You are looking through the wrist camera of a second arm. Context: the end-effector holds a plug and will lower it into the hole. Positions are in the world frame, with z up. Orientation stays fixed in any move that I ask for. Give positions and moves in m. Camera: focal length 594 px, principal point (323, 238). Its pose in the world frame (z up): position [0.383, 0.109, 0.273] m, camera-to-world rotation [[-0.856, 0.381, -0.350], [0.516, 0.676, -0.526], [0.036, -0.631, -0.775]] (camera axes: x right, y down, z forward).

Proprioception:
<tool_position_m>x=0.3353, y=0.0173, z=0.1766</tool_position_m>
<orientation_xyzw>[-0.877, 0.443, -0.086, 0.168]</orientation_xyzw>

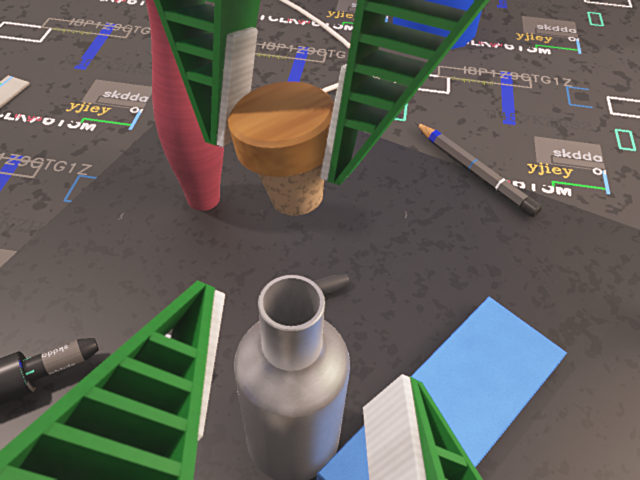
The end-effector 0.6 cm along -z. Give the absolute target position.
x=0.3353, y=0.0173, z=0.1706

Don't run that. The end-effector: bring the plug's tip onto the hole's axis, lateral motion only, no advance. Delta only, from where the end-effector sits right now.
x=0.0016, y=-0.0007, z=0.0000

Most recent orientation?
[-0.877, 0.443, -0.086, 0.168]
